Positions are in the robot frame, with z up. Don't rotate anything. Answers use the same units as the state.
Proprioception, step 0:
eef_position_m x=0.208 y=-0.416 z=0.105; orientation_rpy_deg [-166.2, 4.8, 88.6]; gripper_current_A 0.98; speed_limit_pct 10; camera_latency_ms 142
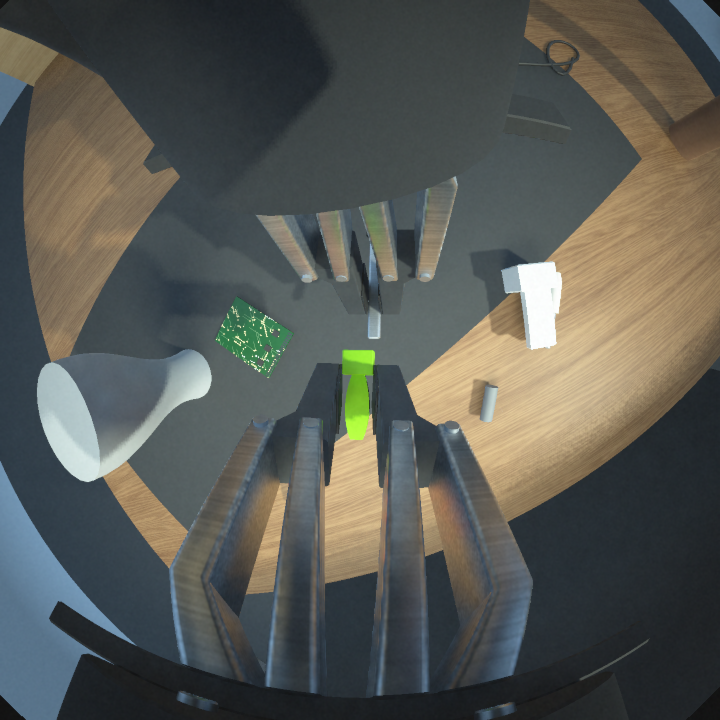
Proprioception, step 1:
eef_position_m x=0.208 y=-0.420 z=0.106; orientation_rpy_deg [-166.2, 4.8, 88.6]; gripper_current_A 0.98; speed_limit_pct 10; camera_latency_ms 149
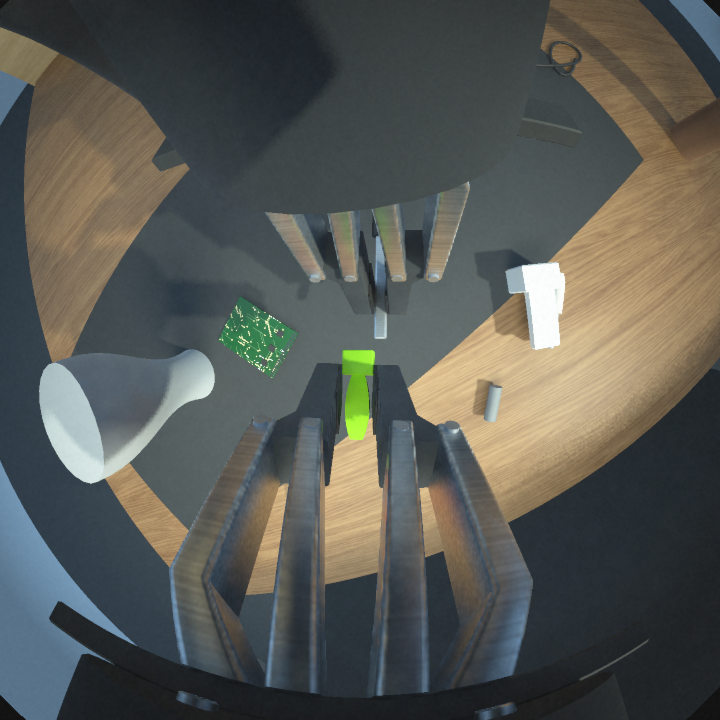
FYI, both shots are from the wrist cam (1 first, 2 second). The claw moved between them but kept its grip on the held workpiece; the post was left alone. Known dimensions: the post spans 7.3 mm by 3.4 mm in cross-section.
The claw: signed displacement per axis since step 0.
x=0.000 y=-0.004 z=0.001
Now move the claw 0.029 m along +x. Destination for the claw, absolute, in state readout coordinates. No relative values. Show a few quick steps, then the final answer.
Now at x=0.208 y=-0.420 z=0.106
Move by x=0.029 y=0.000 z=0.000
x: 0.208 + 0.029 = 0.237
y: -0.420 + 0.000 = -0.420
z: 0.106 + 0.000 = 0.106
=> x=0.237 y=-0.420 z=0.106
